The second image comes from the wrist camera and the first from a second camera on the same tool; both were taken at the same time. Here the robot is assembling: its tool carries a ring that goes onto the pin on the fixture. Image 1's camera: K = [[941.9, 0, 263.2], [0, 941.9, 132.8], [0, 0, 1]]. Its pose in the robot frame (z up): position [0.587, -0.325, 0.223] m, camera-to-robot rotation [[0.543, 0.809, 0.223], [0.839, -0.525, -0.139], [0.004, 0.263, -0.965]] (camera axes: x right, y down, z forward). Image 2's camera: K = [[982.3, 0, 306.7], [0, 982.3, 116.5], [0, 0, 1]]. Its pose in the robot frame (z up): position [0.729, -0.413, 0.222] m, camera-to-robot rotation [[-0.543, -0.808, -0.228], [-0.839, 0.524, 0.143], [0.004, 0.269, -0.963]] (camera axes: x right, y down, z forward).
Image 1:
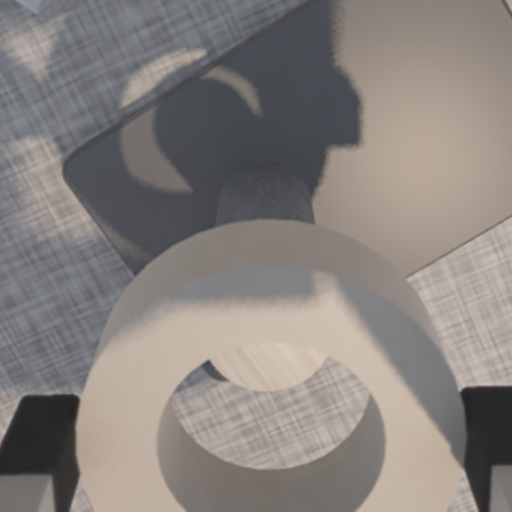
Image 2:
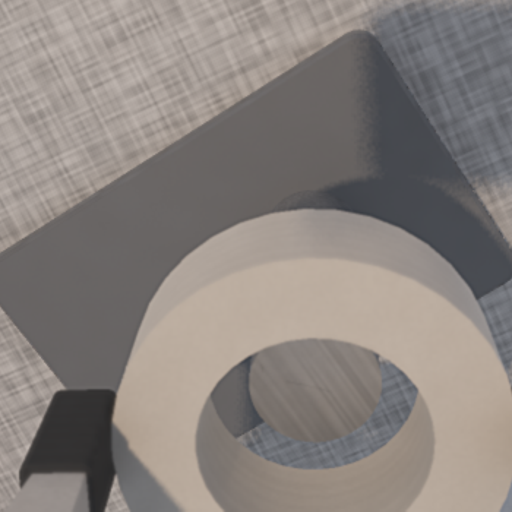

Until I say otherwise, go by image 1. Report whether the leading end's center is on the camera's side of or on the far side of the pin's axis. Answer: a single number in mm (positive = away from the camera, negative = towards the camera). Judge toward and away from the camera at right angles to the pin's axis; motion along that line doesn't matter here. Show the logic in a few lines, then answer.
Image 1: leading end at (269, 381), pin at (267, 333)
Image 2: leading end at (313, 377), pin at (315, 384)
Let g be the gap along the axis, d the offset away from image 1's camera, and s the offset to the right in image 1
s ≈ 0.3 mm
In image 1 it looks 7.9 mm out along the axis: 0.46 g + 0.89 d = 7.9
In image 2 it looks -1.1 mm out along the axis: 0.51 g - 0.86 d = -1.1
Solving: g = 6.8 mm, d = 5.3 mm
So: 5.3

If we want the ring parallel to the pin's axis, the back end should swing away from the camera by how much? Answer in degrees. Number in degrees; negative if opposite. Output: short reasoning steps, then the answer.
Leading end at (269, 381)
10 mm back along its center line: (270, 413)
If it were straight, that would be at (270, 413)
The difference has a component of 0.2 px away from the camera
At about 5.55 px/mm, that's 0.2 / 5.55 = 0.0 mm
Its back end leans asin(0.0 / 10) = 0° that way
So: 0

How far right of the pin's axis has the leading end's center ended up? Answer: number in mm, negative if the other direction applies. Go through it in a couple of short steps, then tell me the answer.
Leading end at (269, 381), pin at (267, 333)
Gap along the axis ≈ 6.9 mm
Pushed straight on, it lands at (269, 360)
Its miss has a component of 1.5 px right
Scale that way ≈ 5.67 px/mm
Offset = 1.5 / 5.67 = 0.3 mm
So: 0.3
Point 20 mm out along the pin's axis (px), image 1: (268, 393)
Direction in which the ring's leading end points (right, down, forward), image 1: [-0.01, -0.27, 0.96]
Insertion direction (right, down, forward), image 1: [0.00, -0.26, 0.96]
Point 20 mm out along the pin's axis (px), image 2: (317, 454)
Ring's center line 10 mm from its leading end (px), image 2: (314, 411)
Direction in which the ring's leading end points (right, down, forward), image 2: [0.00, -0.27, 0.96]
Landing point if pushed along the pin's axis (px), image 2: (313, 356)
